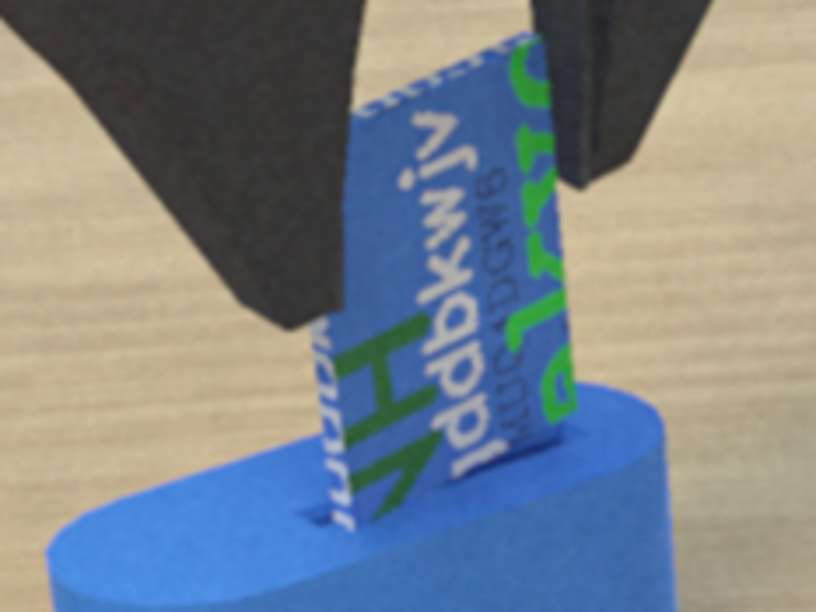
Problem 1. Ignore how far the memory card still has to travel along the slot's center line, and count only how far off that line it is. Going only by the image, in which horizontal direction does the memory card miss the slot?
Rightward
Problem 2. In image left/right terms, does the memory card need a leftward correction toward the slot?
Yes
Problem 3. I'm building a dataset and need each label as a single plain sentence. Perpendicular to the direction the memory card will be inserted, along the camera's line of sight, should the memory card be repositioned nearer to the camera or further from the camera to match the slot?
It should be repositioned further from the camera.
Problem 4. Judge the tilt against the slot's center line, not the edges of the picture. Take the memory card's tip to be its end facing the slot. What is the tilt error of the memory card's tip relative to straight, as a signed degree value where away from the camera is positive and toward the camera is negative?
+6°
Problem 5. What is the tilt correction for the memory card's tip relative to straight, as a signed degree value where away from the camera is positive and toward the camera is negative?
-6°
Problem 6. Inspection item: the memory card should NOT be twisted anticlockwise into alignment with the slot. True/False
True
